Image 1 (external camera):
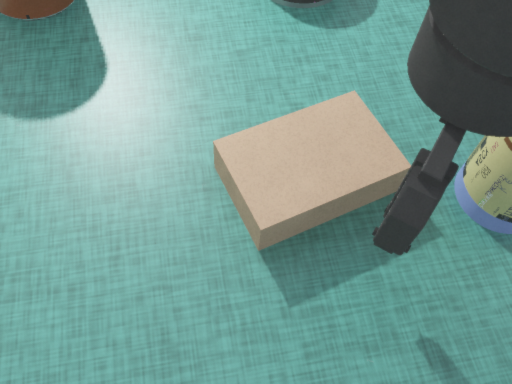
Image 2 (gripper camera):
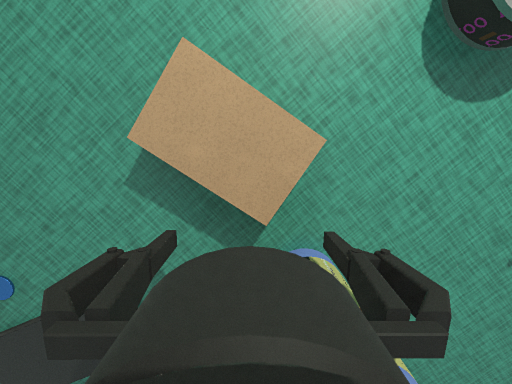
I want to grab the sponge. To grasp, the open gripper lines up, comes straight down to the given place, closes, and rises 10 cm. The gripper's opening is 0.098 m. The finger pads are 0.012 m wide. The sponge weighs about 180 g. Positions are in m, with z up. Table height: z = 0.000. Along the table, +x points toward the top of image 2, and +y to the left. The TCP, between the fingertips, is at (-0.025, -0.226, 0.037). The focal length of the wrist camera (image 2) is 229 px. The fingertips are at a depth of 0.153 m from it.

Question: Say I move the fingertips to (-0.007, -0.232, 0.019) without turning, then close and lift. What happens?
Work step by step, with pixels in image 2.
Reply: Open fingertips: (190, 205) and (324, 206)
Their height above the table: 0.019 m
Way in: clear.
The fingers overlap it by 0.011 m from their tips.
They meet a corner or a slope.
That's too steep for friction to hold.
Answer: It slips out as the fingers close.
